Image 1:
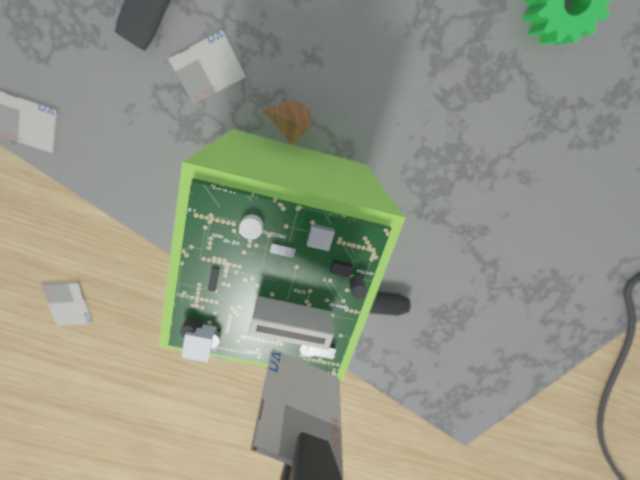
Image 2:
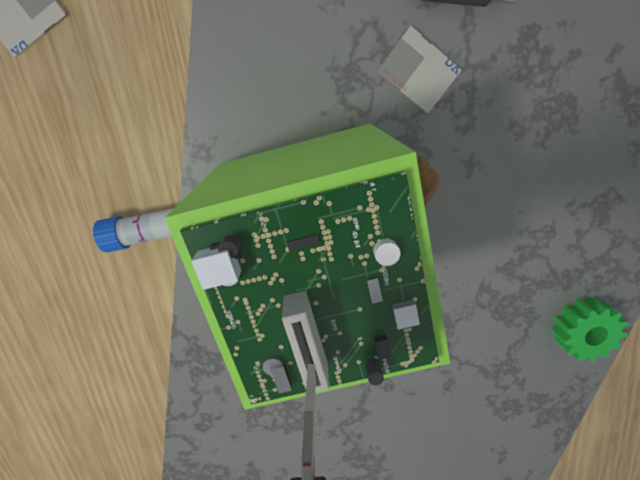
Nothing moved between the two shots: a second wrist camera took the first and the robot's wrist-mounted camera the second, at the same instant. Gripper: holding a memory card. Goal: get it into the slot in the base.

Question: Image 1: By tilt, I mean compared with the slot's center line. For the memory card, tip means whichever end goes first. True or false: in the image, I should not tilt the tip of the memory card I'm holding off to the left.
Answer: False
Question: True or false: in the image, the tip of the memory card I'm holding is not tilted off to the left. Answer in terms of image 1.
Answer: True
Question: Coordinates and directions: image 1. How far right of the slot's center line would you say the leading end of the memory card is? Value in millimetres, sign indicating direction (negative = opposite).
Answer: 5.0
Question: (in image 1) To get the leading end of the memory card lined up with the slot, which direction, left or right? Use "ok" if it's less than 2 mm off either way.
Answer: Left
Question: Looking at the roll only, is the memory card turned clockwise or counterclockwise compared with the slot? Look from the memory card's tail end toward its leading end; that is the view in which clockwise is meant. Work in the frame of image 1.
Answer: Clockwise
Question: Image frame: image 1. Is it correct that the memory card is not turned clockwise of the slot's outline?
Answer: No
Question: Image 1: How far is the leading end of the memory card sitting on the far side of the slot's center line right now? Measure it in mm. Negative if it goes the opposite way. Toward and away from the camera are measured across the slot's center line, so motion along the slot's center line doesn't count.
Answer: 1.0
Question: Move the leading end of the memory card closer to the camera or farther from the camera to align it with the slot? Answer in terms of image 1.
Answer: Closer
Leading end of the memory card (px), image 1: [305, 365]
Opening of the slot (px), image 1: [291, 335]
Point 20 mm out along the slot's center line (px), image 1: [288, 378]
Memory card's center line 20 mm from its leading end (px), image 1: [301, 420]
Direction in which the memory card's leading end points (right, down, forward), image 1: [0.03, -0.41, 0.91]
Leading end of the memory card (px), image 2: [312, 399]
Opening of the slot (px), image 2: [306, 355]
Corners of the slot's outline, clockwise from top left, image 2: [290, 323], [300, 321], [321, 385], [312, 387]
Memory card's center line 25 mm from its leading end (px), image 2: [308, 476]
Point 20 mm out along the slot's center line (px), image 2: [307, 403]
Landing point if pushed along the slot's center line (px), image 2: [311, 368]
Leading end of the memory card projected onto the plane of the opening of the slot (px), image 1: [305, 337]
